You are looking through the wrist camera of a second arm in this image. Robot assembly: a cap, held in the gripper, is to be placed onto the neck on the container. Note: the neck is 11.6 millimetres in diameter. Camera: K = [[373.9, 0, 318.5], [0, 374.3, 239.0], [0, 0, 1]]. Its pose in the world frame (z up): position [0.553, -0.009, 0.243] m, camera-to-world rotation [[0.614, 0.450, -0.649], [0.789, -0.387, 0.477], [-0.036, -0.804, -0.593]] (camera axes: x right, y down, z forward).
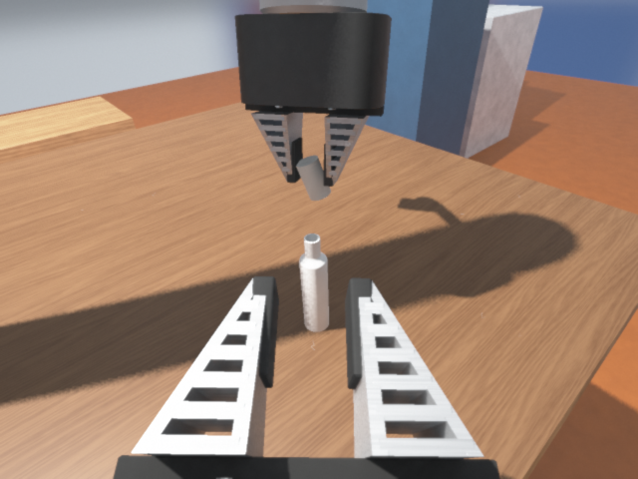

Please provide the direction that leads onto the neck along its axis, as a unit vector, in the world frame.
[0.00, 0.00, -1.00]
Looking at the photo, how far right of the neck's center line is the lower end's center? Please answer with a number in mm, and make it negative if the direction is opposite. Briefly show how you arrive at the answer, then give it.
Lower end at (320, 194), neck at (311, 238)
Gap along the axis ≈ 18.7 mm
Pushed straight on, it lands at (321, 216)
Its miss has a component of 10.5 px right
Scale that way ≈ 1.36 px/mm
Offset = 10.5 / 1.36 = 7.7 mm
Answer: 7.7
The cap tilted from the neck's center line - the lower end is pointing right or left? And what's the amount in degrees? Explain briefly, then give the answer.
Lower end at (320, 194)
20 mm back along its center line: (310, 170)
If it were straight, that would be at (319, 170)
The difference has a component of 8.8 px left
At about 1.42 px/mm, that's 8.8 / 1.42 = 6.2 mm
Its back end leans asin(6.2 / 20) = 18° that way, so its lower end points right
Answer: 18° right
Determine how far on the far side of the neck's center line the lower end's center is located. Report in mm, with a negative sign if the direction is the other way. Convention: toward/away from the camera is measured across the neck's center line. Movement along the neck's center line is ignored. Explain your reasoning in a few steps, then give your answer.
Lower end at (320, 194), neck at (311, 238)
Gap along the axis ≈ 18.7 mm
Pushed straight on, it lands at (321, 216)
Its miss has a component of 21.3 px farther from the camera
Scale that way ≈ 0.77 px/mm
Offset = 21.3 / 0.77 = 27.7 mm
Answer: 27.7
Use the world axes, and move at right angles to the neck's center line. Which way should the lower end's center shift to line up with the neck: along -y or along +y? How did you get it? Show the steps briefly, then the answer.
Move right ≈ -7.7 mm, along [0.59, 0.81, 0.00]
Move farther from the camera ≈ -27.6 mm, along [-0.81, 0.59, 0.00]
y: -7.7 × 0.81 + -27.6 × 0.59 = -22.5 mm
Answer: -y
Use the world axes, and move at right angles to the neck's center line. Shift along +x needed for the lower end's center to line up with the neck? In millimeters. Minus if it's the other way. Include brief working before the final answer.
Move right ≈ -7.7 mm, along [0.59, 0.81, 0.00]
Move farther from the camera ≈ -27.6 mm, along [-0.81, 0.59, 0.00]
x: -7.7 × 0.59 + -27.6 × -0.81 = 17.8 mm
Answer: 17.8
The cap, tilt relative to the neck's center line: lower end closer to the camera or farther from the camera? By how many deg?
4° closer
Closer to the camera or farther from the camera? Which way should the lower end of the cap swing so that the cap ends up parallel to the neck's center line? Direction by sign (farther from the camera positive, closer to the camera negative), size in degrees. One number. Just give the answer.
4
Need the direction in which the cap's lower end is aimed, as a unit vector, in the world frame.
[0.24, 0.21, -0.95]
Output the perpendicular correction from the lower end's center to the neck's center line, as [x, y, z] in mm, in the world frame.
[17.8, -22.5, 0.0]
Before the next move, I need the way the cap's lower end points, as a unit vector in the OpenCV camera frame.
[0.35, 0.79, 0.51]
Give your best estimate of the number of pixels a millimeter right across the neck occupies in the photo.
1.4
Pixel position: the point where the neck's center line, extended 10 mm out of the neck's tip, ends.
(311, 226)
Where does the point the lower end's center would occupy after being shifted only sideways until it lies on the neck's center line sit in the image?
(310, 215)
